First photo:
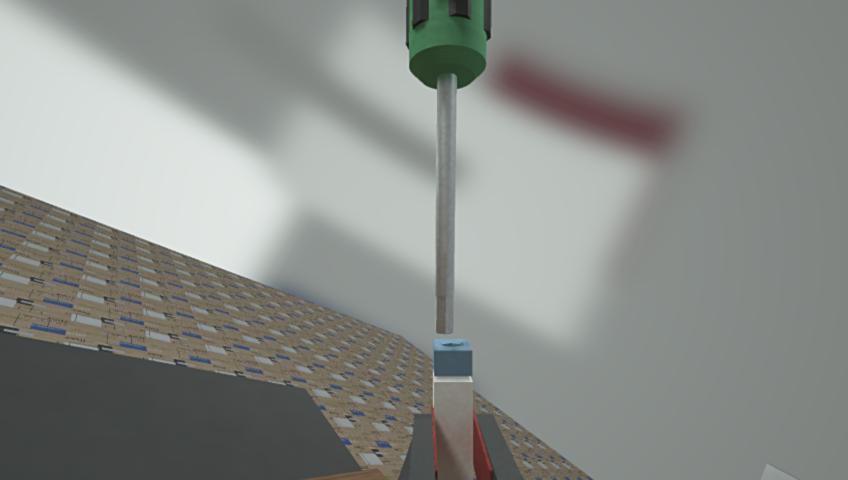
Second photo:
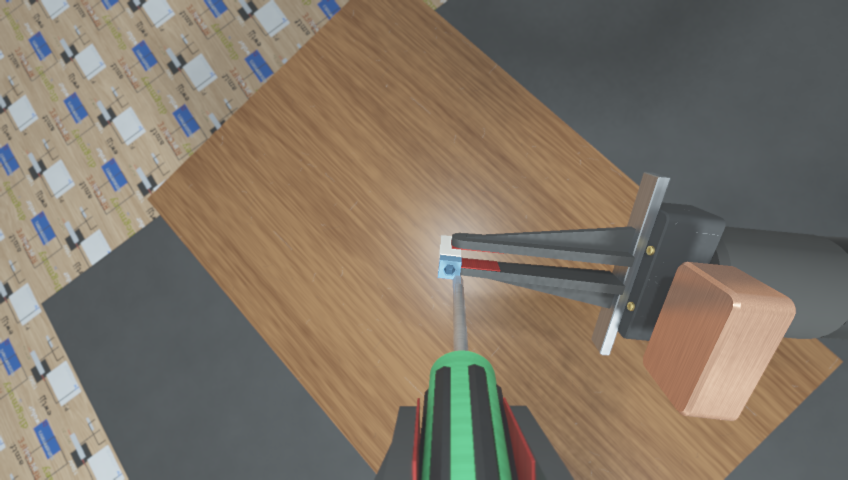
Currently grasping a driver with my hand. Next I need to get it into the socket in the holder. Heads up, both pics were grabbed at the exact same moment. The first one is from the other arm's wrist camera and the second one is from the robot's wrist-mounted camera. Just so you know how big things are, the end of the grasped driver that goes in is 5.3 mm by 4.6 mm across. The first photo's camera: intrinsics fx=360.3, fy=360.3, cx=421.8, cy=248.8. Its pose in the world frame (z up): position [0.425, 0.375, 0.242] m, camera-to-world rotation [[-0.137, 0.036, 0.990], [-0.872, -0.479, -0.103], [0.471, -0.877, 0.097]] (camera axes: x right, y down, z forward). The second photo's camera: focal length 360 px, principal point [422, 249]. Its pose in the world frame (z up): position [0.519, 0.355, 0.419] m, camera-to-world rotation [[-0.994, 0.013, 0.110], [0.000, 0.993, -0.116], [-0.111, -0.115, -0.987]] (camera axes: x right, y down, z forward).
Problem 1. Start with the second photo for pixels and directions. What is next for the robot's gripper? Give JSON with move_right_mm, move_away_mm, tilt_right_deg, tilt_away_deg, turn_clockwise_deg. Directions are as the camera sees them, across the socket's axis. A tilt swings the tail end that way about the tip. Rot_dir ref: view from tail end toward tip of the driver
{"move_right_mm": -4.2, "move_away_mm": -3.1, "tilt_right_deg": 0, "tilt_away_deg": 1, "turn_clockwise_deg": 6}
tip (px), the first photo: [443, 332]
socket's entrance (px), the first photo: [451, 343]
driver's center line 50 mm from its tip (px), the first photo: [446, 148]
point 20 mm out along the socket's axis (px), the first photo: [451, 272]
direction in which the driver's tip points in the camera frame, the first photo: [-0.01, 1.00, -0.01]
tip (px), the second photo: [457, 279]
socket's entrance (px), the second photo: [449, 270]
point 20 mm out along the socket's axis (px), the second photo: [449, 288]
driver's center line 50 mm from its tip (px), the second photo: [460, 337]
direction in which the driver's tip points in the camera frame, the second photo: [0.07, -0.36, 0.93]
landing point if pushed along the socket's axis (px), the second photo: [457, 275]
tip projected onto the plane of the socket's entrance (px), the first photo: [443, 347]
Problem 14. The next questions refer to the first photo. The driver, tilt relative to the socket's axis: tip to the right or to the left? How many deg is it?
left, 1°
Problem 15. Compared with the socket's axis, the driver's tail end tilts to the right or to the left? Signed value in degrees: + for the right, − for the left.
1
